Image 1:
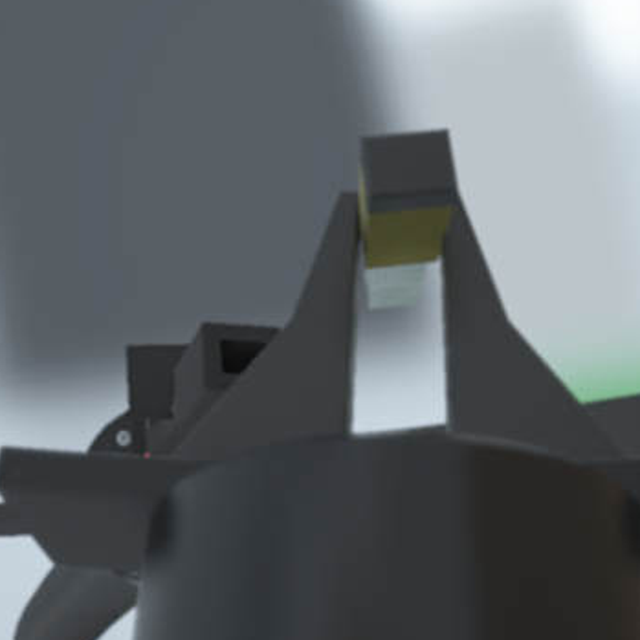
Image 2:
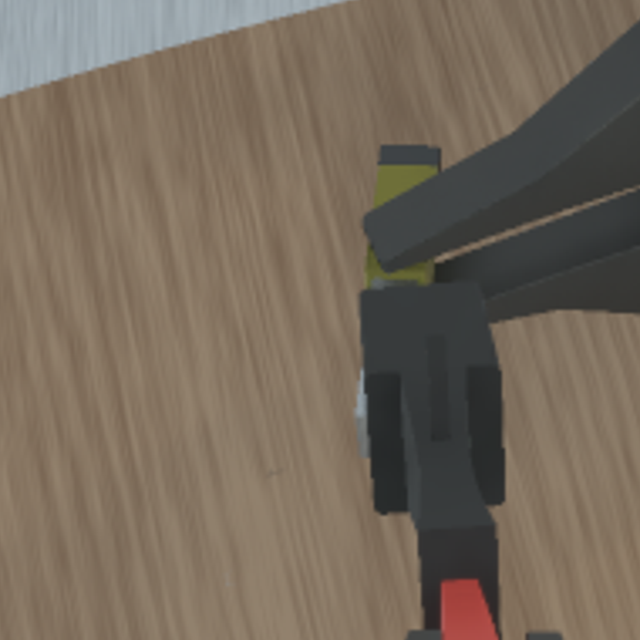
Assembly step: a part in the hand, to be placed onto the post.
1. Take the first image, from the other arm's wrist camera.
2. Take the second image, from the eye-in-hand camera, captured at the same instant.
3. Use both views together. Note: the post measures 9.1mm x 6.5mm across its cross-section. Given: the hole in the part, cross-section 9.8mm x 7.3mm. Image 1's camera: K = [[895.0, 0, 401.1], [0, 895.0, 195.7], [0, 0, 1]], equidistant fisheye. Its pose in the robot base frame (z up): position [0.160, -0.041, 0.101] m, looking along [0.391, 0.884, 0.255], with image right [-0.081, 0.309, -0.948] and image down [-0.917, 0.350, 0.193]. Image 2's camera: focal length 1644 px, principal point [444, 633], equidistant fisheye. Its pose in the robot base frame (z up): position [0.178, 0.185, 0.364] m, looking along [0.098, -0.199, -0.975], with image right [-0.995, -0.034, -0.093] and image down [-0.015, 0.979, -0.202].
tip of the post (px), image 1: [390, 289]
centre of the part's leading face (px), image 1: [244, 357]
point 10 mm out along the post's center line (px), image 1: [388, 304]
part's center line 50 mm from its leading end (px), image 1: [187, 434]
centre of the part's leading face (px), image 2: [422, 349]
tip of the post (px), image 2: [380, 437]
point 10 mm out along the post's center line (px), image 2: [374, 494]
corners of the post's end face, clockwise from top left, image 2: [355, 415], [402, 416], [405, 458], [359, 457]
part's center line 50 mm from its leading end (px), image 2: [454, 562]
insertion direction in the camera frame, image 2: [0.07, -0.84, 0.54]
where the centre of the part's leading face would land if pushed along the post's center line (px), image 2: [428, 289]
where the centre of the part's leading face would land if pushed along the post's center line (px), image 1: [238, 345]

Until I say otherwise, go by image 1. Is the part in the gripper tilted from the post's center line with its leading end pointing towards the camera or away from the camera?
away

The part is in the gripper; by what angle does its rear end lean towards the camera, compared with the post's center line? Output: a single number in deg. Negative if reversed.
8

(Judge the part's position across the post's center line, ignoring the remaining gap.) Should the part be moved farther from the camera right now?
Yes

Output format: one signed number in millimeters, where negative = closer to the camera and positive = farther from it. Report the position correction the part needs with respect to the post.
7

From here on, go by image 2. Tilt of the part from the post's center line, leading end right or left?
left

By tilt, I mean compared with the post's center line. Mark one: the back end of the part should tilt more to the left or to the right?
left
